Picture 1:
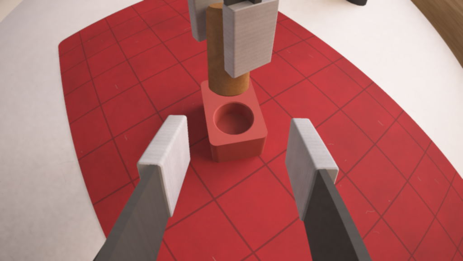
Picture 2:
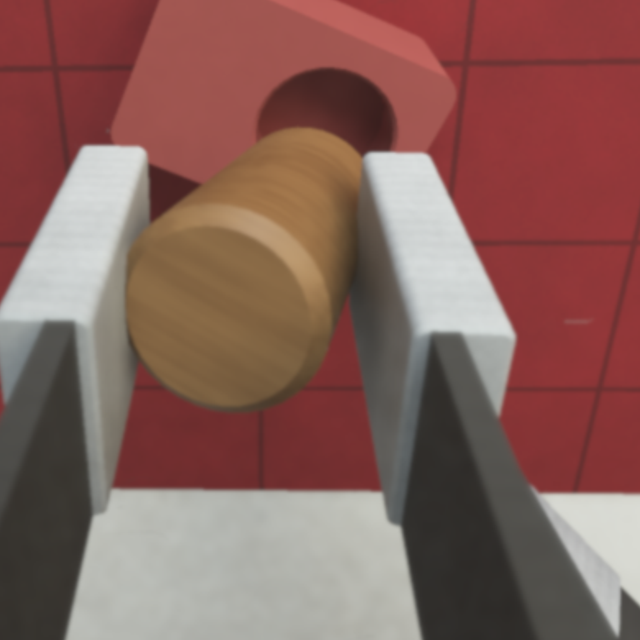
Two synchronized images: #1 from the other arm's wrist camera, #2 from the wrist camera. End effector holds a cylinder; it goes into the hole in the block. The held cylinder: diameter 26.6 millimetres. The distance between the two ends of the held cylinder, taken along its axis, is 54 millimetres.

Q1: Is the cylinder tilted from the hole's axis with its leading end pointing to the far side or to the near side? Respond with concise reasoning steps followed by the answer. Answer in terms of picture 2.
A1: Leading end at [304, 198]
50 mm back along its center line: [225, 304]
If it were straight, that would be at [325, 380]
The difference has a component of 76.8 px to the near side
At about 6.67 px/mm, that's 76.8 / 6.67 = 11.5 mm
Its tail end leans asin(11.5 / 50) = 13° that way, so its leading end points to the far side
Answer: Far side
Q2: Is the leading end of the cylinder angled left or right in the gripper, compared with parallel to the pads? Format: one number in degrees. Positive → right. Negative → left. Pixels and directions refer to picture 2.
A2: 14
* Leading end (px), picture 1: [228, 87]
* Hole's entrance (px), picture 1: [233, 117]
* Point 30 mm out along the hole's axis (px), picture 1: [233, 90]
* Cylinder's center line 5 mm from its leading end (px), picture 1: [228, 81]
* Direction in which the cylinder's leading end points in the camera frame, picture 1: [-0.01, 0.76, 0.65]
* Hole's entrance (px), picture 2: [324, 137]
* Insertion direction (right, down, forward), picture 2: [0.03, -0.45, 0.89]
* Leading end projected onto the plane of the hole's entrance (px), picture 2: [297, 138]
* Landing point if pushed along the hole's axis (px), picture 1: [229, 112]
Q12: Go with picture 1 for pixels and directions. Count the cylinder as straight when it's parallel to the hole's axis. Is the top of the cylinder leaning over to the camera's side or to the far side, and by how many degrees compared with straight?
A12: To the far side, 18 degrees.
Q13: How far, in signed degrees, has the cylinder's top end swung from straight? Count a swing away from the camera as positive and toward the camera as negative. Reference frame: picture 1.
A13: +18°
